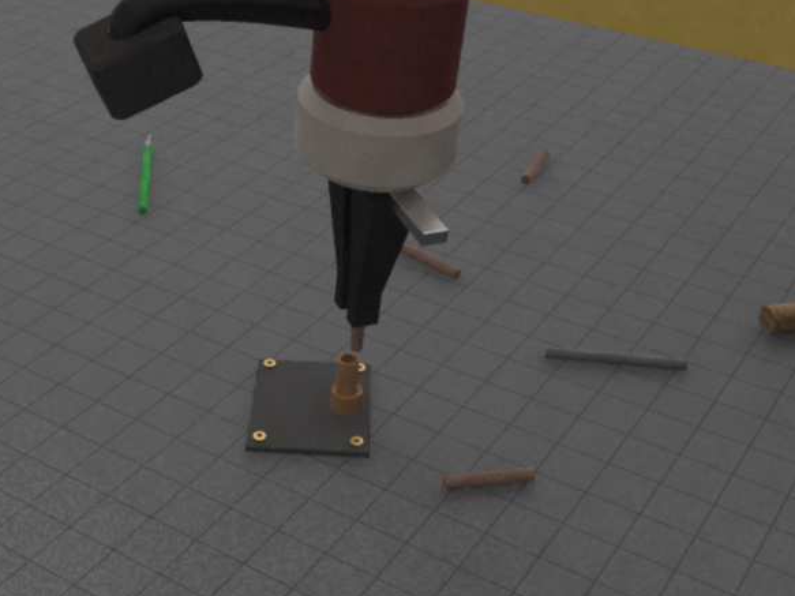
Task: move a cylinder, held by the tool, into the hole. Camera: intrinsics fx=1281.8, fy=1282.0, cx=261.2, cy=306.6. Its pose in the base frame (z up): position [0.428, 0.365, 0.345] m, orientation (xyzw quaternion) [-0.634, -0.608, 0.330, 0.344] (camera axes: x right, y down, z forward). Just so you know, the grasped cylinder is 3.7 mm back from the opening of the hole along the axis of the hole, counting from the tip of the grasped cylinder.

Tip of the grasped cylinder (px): [356, 347]
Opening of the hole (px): [348, 358]
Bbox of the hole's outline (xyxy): [340, 354, 356, 363]
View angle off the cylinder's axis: 54 degrees
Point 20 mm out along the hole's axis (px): [350, 319]
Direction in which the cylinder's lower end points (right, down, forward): [-0.03, 0.82, 0.57]
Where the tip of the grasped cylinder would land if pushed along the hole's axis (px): [355, 354]
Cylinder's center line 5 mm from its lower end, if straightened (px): [356, 338]

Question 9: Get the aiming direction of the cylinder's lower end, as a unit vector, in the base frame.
[-0.03, -0.03, -1.00]

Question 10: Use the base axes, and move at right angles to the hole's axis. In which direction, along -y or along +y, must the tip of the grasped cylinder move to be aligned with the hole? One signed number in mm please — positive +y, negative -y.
-3.5

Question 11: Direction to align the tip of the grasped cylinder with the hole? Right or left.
Left

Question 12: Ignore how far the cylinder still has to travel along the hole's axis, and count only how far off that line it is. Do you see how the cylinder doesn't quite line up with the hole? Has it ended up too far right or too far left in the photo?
It's ended up too far right.

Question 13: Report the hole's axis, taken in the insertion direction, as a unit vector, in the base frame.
[0.00, 0.00, -1.00]

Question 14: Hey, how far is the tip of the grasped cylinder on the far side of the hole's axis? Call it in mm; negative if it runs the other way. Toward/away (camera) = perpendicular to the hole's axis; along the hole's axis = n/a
3.3
